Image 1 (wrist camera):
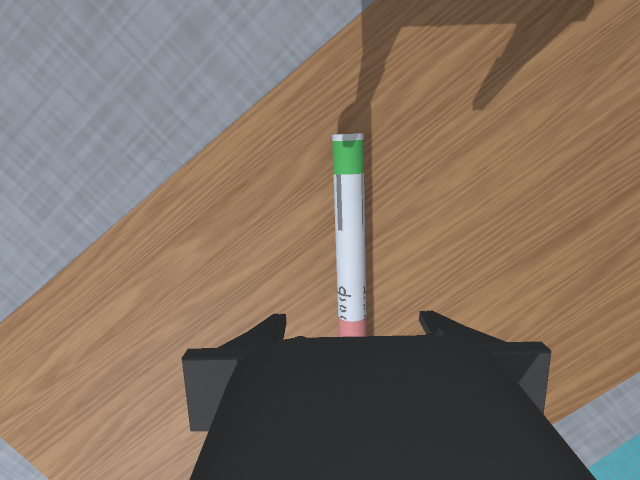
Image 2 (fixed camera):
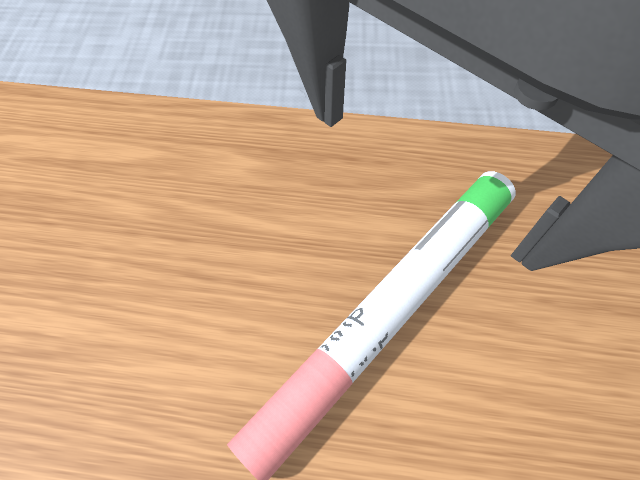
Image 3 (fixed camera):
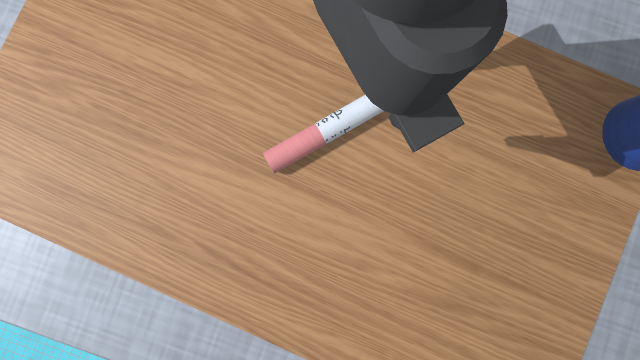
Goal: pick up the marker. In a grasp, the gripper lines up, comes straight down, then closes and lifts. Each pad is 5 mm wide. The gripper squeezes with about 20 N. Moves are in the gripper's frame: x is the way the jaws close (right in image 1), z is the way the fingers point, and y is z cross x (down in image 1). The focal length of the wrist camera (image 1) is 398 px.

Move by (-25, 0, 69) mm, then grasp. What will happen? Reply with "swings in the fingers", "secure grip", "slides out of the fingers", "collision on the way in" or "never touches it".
collision on the way in
